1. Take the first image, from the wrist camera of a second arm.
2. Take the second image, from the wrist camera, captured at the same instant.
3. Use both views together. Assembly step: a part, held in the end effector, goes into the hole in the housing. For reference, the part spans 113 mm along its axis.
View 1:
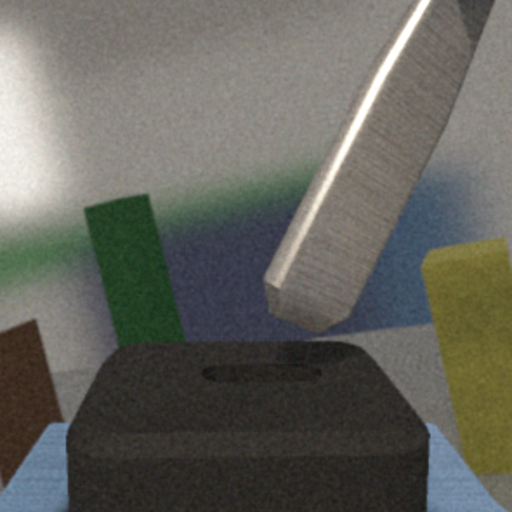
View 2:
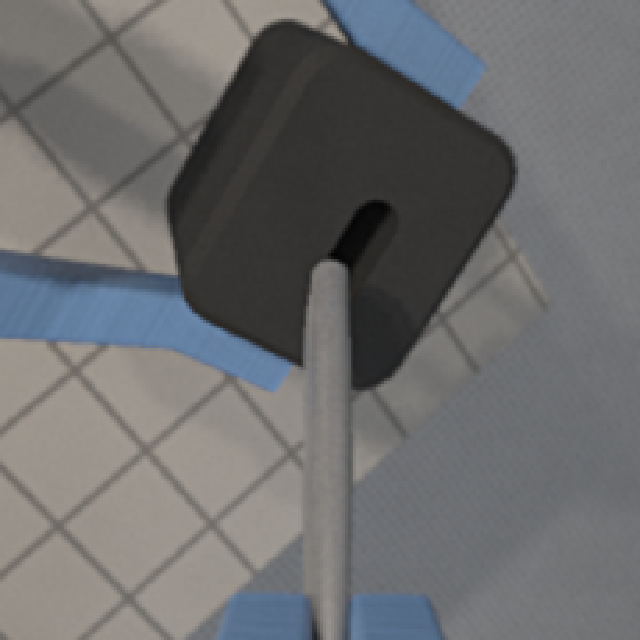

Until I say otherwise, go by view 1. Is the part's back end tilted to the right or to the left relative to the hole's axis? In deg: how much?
26 degrees right
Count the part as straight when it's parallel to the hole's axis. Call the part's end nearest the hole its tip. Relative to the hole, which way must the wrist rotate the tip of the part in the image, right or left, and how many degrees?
Right, 26 degrees
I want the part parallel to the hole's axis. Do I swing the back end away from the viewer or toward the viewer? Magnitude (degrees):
7 degrees toward
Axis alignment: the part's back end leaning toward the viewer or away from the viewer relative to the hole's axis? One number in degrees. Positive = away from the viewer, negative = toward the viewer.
+7
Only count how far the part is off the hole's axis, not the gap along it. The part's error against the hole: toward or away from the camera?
Toward
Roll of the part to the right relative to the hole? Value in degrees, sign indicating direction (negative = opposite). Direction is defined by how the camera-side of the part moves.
+28
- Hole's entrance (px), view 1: [261, 372]
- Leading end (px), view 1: [295, 322]
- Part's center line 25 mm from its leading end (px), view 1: [371, 170]
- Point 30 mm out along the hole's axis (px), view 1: [262, 182]
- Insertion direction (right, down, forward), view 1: [0.00, 0.99, 0.14]
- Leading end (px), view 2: [325, 284]
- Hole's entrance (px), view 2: [355, 255]
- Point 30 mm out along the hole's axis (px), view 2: [408, 324]
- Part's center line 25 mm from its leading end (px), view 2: [326, 418]
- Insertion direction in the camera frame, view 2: [-0.19, -0.35, 0.92]
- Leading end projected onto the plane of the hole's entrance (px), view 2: [313, 264]
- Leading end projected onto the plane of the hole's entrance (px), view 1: [294, 384]
